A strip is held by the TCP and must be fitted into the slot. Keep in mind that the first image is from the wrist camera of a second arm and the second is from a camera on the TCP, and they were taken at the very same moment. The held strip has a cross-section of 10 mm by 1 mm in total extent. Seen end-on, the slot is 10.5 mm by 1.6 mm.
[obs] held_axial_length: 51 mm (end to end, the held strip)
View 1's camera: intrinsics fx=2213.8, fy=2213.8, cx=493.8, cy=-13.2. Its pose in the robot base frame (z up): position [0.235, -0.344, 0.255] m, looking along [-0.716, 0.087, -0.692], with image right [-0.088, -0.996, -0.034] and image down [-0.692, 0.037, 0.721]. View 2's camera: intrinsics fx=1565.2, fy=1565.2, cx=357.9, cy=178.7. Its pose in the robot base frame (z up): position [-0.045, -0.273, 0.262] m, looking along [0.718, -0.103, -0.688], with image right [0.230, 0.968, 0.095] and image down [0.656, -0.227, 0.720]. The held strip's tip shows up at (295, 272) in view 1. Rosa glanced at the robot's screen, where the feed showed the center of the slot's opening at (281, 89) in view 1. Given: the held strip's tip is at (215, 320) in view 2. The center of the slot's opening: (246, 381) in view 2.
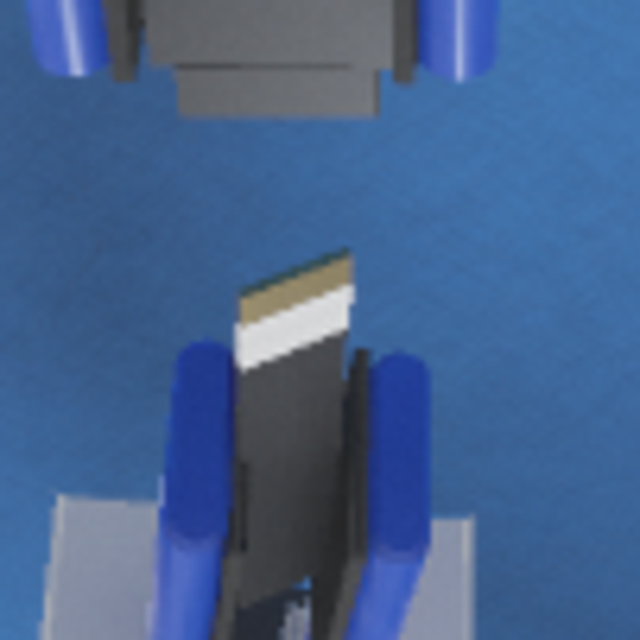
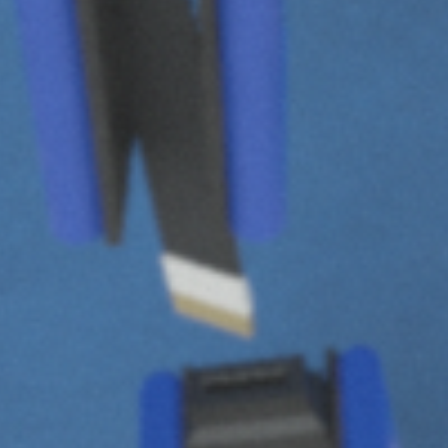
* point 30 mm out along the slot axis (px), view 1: (298, 342)
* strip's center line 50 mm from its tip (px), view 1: (287, 581)
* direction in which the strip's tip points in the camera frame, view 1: [0.08, -0.69, -0.72]
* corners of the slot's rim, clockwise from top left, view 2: (204, 381), (286, 370), (287, 381), (205, 392)
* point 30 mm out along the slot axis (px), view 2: (197, 243)
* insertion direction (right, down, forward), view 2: [0.12, 0.61, 0.78]
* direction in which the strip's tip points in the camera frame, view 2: [0.06, 0.68, 0.73]
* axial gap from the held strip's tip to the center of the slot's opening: 18.2 mm
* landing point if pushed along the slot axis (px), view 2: (243, 399)
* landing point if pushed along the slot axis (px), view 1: (284, 112)
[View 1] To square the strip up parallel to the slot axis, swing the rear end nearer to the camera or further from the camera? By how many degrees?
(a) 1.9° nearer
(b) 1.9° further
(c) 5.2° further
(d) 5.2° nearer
d
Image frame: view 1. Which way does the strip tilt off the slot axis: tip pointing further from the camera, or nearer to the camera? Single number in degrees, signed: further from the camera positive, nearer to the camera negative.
-5.2
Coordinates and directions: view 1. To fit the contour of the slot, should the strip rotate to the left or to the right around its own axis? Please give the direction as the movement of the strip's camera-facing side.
left
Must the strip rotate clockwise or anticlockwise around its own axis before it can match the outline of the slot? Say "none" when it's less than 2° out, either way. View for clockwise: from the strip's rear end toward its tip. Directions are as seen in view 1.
anticlockwise
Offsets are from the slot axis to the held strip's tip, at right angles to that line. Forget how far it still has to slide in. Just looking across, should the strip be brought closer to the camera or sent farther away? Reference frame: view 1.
farther away
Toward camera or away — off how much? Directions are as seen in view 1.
2.5 mm toward the camera.
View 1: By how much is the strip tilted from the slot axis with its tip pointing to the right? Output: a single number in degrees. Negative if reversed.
3.1
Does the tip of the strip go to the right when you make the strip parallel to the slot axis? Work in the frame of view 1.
no
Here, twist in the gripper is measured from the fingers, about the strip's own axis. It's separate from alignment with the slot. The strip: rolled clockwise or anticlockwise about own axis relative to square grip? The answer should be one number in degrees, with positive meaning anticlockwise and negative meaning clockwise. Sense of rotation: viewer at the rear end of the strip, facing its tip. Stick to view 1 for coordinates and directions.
-27.5
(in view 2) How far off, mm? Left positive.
1.0 mm
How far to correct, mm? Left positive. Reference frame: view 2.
-1.0 mm
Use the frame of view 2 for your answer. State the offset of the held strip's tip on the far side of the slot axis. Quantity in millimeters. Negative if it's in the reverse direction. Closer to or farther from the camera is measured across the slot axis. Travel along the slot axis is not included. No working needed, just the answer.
-2.3
